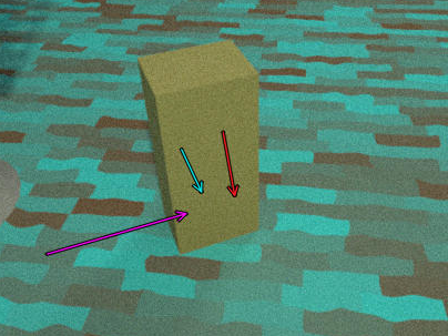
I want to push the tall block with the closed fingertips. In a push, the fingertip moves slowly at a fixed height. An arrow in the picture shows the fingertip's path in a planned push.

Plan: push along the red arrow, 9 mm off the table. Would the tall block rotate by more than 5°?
Yes.
